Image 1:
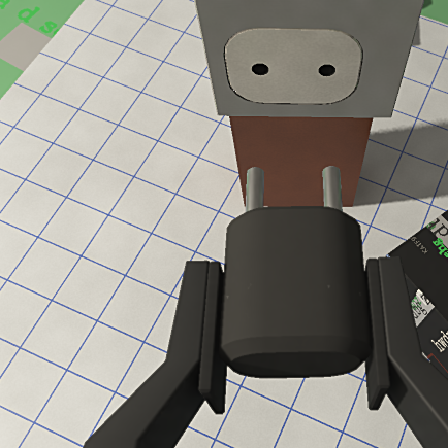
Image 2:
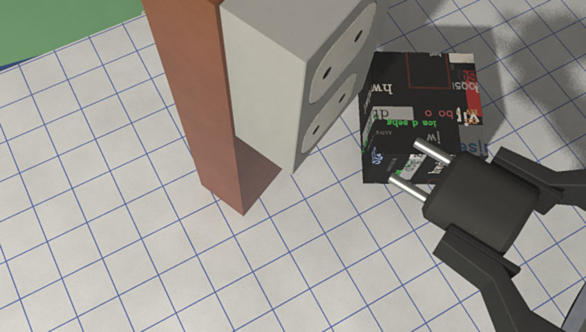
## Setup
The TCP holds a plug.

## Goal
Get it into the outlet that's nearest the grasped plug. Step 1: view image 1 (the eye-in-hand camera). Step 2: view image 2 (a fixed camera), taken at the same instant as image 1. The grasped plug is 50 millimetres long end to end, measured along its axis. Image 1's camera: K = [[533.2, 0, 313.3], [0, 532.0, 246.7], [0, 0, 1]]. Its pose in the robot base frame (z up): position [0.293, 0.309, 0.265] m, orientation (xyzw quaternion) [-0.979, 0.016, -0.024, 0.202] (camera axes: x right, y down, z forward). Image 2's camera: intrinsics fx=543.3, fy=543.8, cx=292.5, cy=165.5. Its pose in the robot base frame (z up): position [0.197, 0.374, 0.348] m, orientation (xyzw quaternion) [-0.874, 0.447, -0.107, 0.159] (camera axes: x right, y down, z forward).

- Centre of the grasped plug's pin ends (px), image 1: [293, 170]
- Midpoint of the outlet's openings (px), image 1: [293, 69]
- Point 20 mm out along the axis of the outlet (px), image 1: [293, 127]
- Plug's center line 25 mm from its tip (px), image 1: [294, 257]
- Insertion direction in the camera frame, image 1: [-0.02, -0.92, 0.40]
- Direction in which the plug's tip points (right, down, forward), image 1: [-0.03, -0.87, 0.50]
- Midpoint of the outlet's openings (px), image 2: [329, 113]
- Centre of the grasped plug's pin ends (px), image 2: [402, 158]
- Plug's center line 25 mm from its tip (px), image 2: [458, 191]
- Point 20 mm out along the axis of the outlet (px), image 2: [368, 140]
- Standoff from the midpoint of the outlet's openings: 36 mm
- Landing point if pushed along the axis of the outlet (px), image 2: [330, 109]
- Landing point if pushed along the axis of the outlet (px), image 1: [293, 60]
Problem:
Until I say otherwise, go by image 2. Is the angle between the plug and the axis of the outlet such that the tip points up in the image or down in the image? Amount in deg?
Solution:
3° down
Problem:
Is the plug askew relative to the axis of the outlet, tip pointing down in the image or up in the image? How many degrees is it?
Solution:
3° down
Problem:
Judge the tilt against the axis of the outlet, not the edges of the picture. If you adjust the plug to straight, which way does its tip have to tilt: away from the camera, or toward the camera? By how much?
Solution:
Toward the camera, 6 degrees
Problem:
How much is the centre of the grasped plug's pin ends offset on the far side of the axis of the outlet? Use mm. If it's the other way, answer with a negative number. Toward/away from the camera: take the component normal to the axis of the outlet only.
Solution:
-4
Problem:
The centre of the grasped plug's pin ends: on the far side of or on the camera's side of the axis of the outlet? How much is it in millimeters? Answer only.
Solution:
4 mm to the camera's side
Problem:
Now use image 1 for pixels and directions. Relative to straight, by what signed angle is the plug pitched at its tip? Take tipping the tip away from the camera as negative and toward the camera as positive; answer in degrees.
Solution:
-7°
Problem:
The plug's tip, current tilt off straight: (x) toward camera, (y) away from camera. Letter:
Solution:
y
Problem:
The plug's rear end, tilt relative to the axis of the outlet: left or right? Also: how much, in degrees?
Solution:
0°
